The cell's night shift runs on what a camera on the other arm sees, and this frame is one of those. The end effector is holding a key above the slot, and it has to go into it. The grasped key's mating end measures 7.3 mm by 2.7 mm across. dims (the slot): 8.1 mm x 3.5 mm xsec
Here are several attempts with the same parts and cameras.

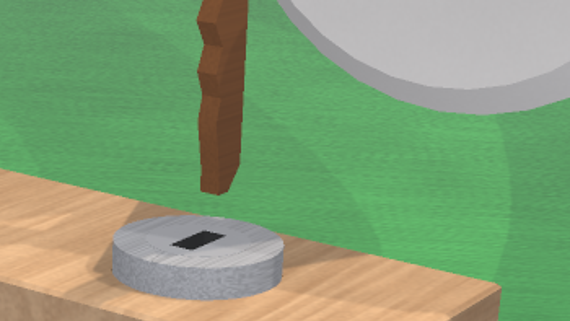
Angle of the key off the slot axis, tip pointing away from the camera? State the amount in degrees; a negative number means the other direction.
0
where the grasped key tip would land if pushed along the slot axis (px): (212, 233)

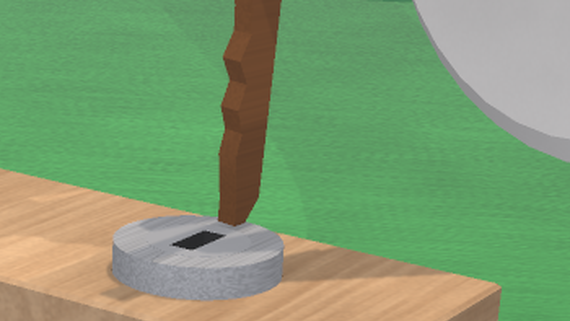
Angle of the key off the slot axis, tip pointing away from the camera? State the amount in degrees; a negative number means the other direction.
+2
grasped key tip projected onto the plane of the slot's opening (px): (230, 226)

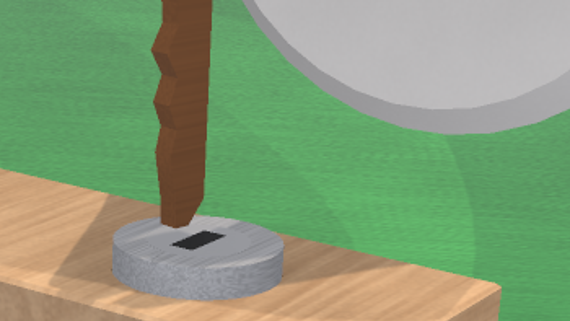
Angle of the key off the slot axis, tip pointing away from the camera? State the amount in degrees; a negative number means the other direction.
0
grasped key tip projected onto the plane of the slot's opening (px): (173, 246)

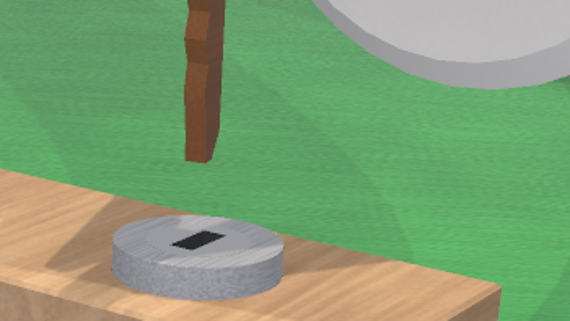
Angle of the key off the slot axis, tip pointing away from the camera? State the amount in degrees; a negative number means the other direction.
0
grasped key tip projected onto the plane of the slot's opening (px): (194, 235)

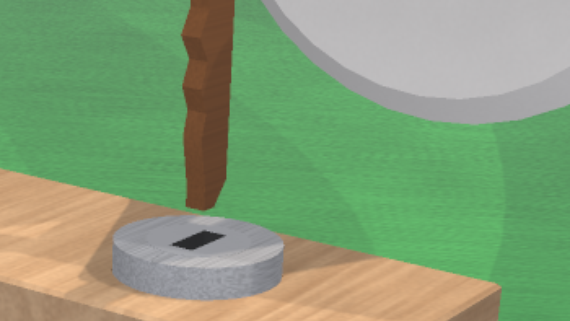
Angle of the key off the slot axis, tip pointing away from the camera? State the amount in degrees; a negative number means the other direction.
0
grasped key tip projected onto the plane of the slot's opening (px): (198, 240)

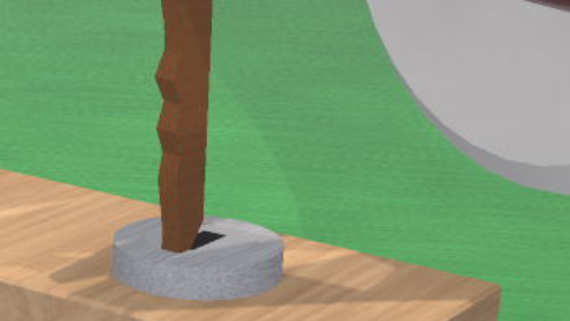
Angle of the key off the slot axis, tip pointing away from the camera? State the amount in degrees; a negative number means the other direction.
0
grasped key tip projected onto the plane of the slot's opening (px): (175, 250)

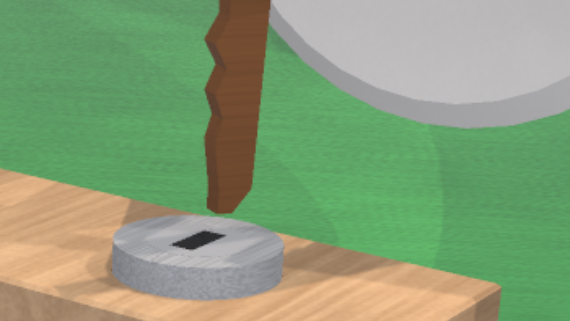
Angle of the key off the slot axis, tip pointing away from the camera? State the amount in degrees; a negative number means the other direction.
+1
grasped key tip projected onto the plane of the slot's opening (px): (218, 232)

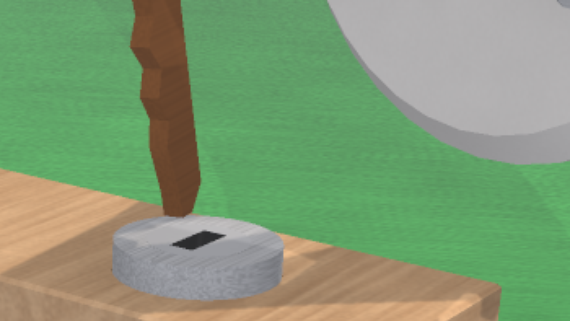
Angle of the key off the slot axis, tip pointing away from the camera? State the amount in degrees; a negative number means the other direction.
+3
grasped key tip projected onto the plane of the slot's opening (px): (176, 250)
